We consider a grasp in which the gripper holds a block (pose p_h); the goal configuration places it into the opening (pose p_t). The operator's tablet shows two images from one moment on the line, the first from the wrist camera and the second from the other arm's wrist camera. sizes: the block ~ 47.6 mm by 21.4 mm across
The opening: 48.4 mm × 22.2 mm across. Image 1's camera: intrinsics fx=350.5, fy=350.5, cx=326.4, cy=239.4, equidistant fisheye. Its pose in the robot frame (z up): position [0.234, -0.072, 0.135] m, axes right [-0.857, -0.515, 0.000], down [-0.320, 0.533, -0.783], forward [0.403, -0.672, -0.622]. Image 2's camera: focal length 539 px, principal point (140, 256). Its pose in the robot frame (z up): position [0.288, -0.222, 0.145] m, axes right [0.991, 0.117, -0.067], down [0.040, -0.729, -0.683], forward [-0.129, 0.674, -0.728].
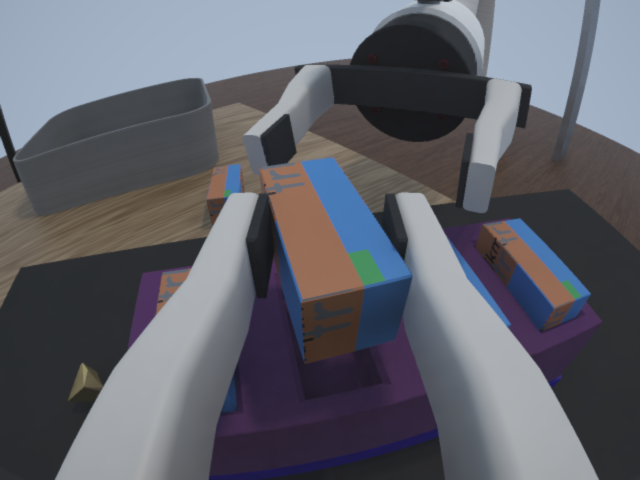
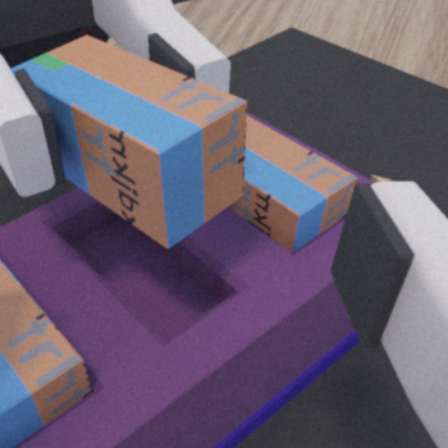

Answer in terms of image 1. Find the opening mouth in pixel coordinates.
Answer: (324, 322)
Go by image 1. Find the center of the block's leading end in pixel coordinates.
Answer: (320, 278)
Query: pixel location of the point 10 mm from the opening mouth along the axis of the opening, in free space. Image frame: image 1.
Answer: (324, 301)
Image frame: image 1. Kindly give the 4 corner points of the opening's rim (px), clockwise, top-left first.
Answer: (279, 275), (339, 266), (383, 380), (304, 397)
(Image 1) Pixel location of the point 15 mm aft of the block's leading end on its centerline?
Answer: (321, 234)
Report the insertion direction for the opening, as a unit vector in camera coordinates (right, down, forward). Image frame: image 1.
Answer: [0.00, 0.78, 0.62]
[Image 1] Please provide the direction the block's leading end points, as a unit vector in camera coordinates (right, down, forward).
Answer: [-0.02, 0.75, 0.66]
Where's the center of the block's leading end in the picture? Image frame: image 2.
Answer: (129, 175)
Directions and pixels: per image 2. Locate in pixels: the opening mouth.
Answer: (137, 251)
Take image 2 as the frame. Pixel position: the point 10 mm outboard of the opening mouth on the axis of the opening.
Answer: (134, 222)
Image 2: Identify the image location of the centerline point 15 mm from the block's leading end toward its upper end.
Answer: (121, 115)
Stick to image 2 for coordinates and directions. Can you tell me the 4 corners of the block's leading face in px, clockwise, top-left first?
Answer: (32, 156), (101, 119), (243, 196), (168, 250)
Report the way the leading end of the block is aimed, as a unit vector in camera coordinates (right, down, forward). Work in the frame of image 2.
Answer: [0.10, 0.70, 0.70]
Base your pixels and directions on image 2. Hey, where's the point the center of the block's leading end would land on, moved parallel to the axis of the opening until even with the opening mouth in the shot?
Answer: (137, 244)
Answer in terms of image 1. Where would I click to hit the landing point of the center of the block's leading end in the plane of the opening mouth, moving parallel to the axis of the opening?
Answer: (321, 328)
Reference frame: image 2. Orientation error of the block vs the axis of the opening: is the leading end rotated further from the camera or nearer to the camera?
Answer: Nearer
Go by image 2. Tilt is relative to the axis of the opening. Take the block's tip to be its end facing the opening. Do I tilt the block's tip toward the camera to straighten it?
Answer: No.
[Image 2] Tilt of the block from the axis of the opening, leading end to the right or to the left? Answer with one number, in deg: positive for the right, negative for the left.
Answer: 2
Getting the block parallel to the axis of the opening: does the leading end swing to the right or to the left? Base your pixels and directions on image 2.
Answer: Left
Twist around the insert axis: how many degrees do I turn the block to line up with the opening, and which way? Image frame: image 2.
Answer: 4°, clockwise
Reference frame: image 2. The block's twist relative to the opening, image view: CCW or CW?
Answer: CCW
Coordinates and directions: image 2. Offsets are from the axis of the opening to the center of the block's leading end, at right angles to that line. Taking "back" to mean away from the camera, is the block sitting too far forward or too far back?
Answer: too far back
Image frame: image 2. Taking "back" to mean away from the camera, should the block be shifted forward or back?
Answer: forward
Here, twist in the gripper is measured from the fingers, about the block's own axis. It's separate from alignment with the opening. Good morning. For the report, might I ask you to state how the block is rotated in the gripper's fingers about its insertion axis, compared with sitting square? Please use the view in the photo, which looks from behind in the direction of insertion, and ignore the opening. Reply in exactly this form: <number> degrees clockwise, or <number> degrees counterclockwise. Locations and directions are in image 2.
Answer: 17 degrees counterclockwise
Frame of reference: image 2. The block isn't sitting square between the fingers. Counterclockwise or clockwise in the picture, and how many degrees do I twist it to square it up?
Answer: Clockwise, 17°
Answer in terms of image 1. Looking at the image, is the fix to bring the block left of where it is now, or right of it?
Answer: The fix is to bring it right.
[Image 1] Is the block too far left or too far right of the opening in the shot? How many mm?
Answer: Left, 1 mm
